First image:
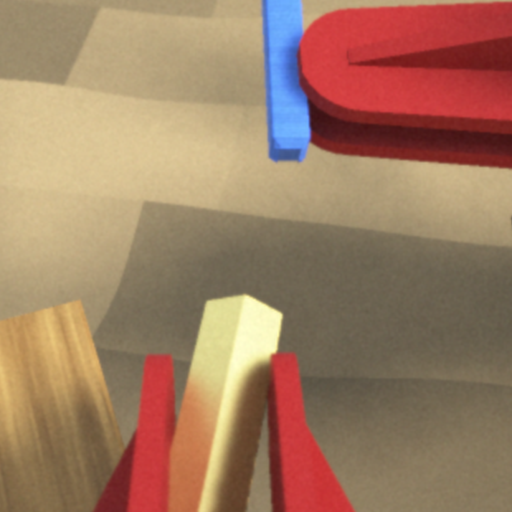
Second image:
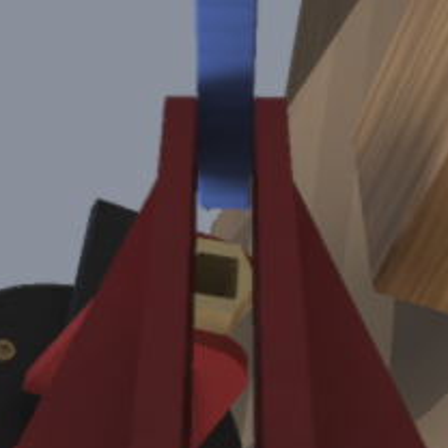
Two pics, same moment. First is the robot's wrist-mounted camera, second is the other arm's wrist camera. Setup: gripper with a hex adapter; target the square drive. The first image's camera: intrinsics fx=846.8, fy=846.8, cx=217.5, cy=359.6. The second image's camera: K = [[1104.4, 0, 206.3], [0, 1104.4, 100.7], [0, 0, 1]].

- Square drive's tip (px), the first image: [289, 154]
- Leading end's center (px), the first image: [243, 318]
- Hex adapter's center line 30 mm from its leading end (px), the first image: [205, 498]
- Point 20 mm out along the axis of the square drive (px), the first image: [295, 261]
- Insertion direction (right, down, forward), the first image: [-0.02, -0.94, 0.35]
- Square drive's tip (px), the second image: [225, 195]
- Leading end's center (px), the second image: [216, 275]
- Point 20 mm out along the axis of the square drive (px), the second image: [224, 285]
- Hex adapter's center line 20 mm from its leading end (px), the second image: [197, 318]
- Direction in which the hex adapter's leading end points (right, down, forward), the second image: [0.15, -0.50, -0.86]
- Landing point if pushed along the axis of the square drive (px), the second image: [216, 142]
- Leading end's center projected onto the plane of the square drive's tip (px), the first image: [238, 149]

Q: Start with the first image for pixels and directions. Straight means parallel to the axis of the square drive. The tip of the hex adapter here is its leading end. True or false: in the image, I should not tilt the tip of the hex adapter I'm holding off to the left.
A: False

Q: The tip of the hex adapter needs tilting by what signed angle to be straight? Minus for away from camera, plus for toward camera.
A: +11.2°

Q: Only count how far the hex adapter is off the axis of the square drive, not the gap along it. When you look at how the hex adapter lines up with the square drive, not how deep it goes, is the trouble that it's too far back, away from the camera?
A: No

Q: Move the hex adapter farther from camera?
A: Yes

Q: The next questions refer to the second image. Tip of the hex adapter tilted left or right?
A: Right

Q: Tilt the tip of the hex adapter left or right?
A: Left
